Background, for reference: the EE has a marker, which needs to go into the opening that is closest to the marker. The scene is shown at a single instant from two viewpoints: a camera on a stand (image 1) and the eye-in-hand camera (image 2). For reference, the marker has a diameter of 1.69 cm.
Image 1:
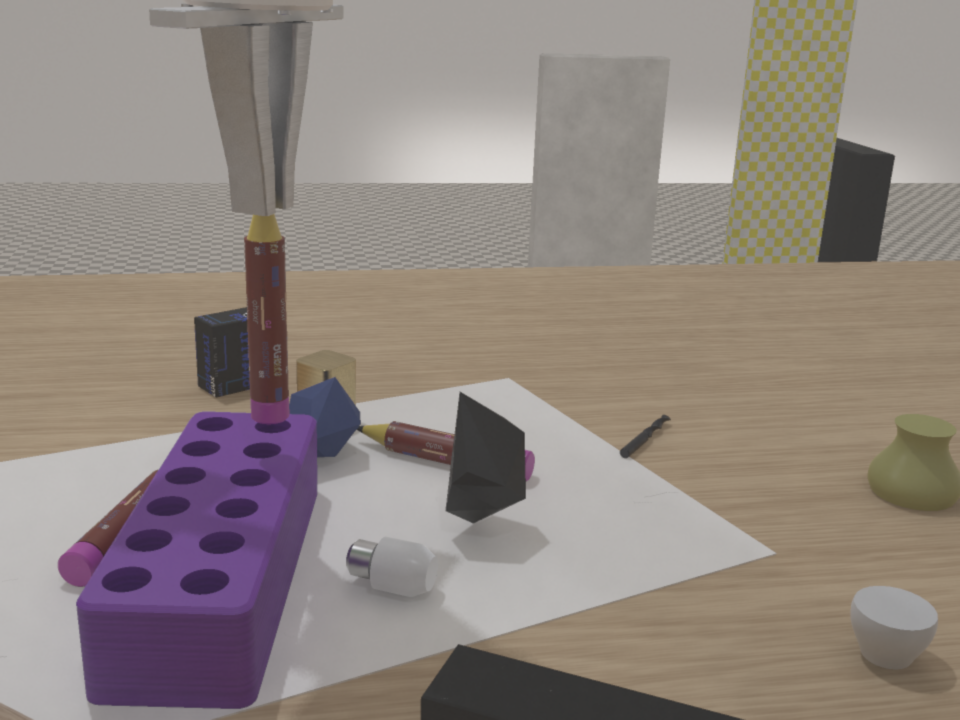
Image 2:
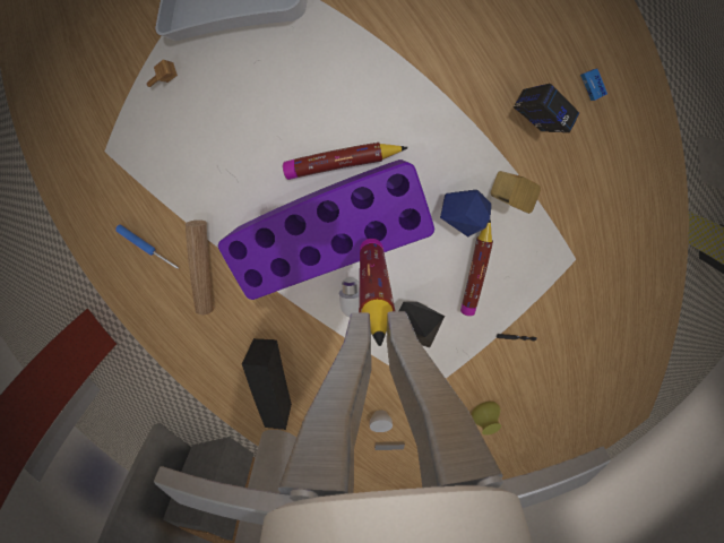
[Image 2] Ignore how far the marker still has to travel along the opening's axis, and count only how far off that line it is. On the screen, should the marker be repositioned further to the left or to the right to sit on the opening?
It should be repositioned further to the right.
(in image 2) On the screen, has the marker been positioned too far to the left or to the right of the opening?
It has been positioned too far to the left.
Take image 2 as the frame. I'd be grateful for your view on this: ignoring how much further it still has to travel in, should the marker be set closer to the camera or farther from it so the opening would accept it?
closer
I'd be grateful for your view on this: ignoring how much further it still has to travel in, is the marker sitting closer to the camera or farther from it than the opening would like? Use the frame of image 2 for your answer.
farther
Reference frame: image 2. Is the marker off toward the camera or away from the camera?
away from the camera
